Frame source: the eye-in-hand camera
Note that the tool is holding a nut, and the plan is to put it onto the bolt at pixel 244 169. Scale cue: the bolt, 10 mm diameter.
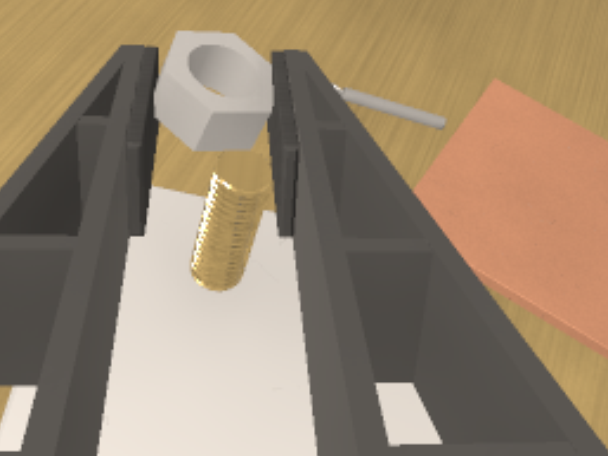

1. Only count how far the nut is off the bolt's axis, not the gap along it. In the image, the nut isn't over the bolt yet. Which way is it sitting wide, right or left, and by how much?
Left, 8 mm
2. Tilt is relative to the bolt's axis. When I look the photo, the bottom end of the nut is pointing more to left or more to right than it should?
left
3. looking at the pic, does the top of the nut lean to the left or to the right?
right
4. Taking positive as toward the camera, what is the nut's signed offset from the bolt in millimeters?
+2 mm
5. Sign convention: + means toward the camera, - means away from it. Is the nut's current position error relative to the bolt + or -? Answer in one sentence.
The error is +.
